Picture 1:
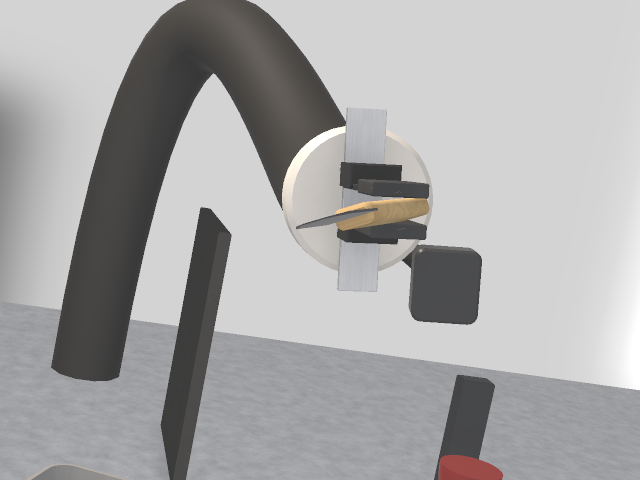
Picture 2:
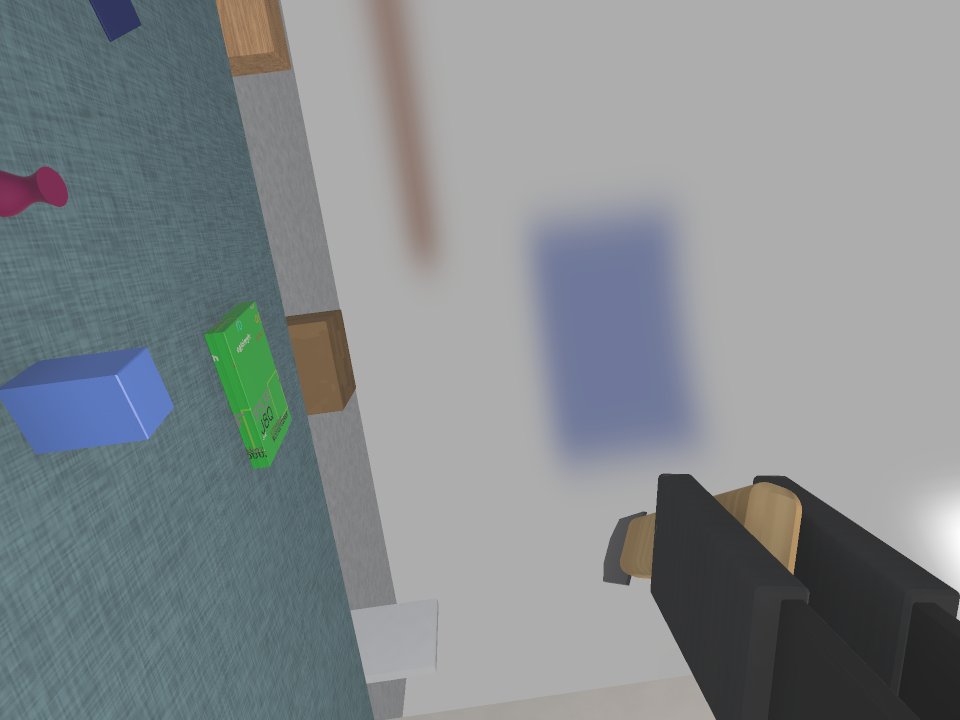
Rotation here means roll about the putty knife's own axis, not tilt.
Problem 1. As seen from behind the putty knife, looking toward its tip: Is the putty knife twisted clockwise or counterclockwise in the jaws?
clockwise
